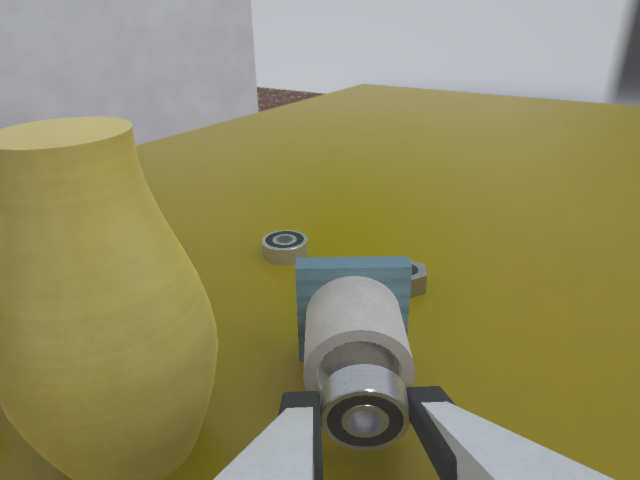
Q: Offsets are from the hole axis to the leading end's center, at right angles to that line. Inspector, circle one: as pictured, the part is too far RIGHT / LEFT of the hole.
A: Right
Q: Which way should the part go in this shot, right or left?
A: It should go left.
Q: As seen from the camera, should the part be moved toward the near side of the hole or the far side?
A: far
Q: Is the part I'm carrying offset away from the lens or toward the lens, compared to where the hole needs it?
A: It's offset toward the lens.
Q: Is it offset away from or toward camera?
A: Toward
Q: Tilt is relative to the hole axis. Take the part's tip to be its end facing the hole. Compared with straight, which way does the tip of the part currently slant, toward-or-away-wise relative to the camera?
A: Toward the camera
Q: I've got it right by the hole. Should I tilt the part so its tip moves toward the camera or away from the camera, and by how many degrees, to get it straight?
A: Tip away from the camera, 4°
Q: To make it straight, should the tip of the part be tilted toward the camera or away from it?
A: The tip should be tilted 4° away from the camera.
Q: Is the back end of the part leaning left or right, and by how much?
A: Left, 3°
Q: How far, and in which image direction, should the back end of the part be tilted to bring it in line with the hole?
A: 3° to the right
